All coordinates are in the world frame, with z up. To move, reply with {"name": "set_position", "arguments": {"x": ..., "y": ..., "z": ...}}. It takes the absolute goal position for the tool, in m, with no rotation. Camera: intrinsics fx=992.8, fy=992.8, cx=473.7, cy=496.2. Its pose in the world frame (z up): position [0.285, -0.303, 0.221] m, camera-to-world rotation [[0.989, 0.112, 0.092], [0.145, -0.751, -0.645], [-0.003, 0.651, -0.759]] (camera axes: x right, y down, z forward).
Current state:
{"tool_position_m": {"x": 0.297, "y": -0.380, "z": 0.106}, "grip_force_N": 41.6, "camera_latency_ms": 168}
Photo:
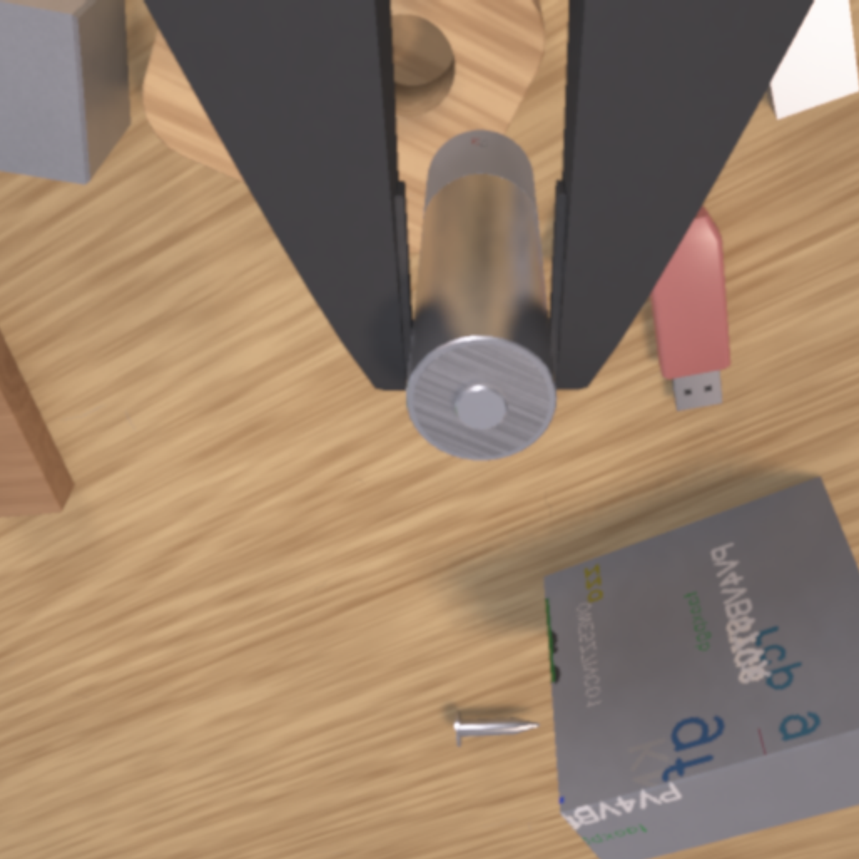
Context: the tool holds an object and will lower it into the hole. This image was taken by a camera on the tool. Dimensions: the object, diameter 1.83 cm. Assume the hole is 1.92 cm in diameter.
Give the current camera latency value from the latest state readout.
168 ms
